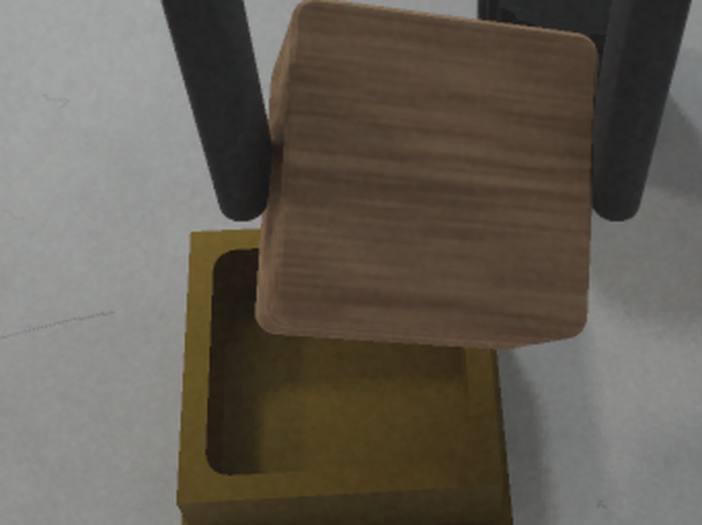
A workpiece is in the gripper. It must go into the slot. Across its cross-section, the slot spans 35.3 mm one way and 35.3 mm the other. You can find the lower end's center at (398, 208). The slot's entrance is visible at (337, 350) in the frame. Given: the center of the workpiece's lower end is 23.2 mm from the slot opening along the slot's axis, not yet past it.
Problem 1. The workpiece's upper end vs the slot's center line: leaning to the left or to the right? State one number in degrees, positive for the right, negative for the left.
11

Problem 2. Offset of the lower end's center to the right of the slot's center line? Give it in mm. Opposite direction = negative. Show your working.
Lower end at (398, 208), slot at (337, 350)
Gap along the axis ≈ 23.2 mm
Pushed straight in, it lands at (403, 302)
Its miss has a component of 70.5 px to the right
Scale that way ≈ 7.15 px/mm
Offset = 70.5 / 7.15 = 9.9 mm
Final answer: 9.9

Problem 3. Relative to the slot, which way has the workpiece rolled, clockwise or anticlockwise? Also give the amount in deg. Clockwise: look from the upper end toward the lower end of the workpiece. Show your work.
Across its lower end, its midline runs from (390, 337) to (405, 81)
Matched to the slot, that would run from (398, 338) to (397, 80)
So it's rolled about 3° clockwise
Final answer: Clockwise, 3°

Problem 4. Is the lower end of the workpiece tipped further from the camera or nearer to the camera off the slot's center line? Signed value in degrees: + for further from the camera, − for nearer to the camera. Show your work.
Lower end at (398, 208)
20 mm back along its center line: (435, 177)
If it were straight, that would be at (392, 102)
The difference has a component of 64.3 px nearer to the camera
At about 7.3 px/mm, that's 64.3 / 7.3 = 8.8 mm
Its upper end leans asin(8.8 / 20) = 26° that way, so its lower end points further from the camera
Final answer: 26

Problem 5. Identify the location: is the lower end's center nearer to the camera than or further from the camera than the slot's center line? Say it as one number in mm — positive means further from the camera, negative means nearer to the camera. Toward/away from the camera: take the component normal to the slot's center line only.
6.6

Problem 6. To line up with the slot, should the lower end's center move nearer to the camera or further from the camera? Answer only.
Nearer
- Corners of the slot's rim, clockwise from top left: (213, 250), (456, 238), (474, 461), (204, 476)
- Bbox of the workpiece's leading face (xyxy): [258, 65, 528, 346]
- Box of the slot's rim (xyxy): [204, 238, 474, 476]
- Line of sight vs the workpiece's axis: 15°
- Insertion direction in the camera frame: [0.00, 0.49, 0.87]
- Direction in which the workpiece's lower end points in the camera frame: [-0.24, 0.07, 0.97]
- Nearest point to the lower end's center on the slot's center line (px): (322, 260)
